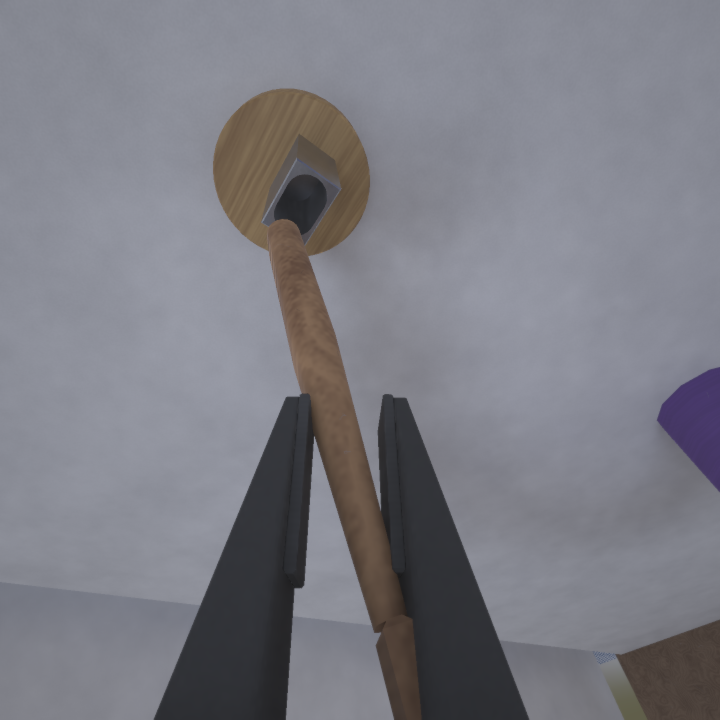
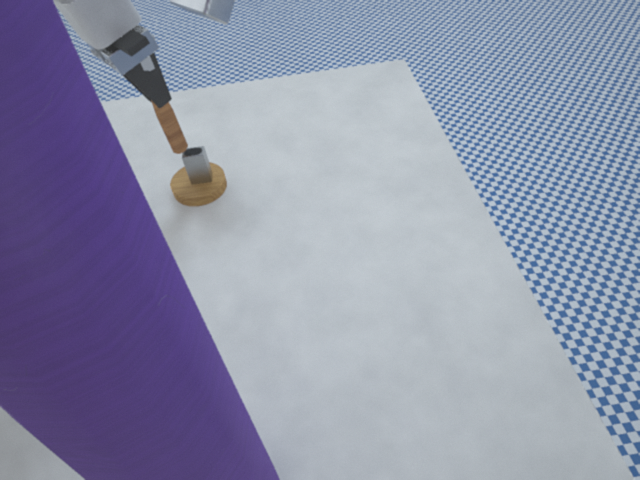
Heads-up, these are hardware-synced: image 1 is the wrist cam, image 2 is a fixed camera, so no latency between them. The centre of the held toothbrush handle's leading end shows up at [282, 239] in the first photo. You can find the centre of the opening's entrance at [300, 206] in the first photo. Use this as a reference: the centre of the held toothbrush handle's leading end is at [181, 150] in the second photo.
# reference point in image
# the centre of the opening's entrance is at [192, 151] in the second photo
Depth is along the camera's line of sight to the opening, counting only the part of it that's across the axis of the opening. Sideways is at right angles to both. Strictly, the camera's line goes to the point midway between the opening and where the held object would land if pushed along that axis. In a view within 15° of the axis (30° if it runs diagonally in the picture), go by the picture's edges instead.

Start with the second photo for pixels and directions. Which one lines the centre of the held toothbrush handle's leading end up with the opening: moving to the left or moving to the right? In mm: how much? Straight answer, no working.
11 mm right
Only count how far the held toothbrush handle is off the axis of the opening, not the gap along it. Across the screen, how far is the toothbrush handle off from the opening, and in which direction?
11 mm to the left
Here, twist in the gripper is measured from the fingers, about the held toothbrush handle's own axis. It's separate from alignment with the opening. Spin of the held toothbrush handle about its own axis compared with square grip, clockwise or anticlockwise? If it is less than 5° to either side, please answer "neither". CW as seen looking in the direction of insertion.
neither
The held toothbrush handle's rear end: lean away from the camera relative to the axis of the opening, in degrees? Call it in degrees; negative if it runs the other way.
-12
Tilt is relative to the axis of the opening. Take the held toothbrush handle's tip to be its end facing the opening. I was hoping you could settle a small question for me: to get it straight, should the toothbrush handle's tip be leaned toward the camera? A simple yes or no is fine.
Yes
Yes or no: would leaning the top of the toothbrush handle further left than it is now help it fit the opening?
no
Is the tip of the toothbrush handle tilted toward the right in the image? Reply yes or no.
yes
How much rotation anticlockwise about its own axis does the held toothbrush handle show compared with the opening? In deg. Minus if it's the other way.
34
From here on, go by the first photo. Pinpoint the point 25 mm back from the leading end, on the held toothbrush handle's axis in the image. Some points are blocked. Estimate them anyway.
[295, 283]
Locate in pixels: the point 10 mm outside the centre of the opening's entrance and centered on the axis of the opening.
[299, 217]
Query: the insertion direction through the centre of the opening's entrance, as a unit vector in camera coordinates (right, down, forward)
[-0.10, -0.63, 0.77]
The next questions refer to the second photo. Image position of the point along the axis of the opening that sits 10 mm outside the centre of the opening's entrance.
[190, 143]
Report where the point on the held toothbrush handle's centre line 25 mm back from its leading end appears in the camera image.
[174, 134]
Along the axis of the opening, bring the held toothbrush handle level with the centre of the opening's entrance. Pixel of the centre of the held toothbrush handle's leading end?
[182, 153]
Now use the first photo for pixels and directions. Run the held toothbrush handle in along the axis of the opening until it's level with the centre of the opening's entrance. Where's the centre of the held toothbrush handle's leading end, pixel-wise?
[283, 235]
